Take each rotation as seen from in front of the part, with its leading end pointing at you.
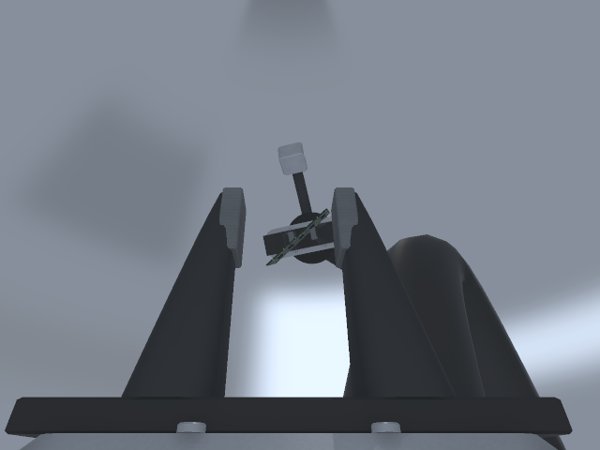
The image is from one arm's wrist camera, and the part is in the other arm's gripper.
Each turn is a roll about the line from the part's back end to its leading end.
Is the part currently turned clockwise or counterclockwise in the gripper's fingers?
counterclockwise

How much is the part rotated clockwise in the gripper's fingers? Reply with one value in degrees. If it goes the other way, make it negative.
-31
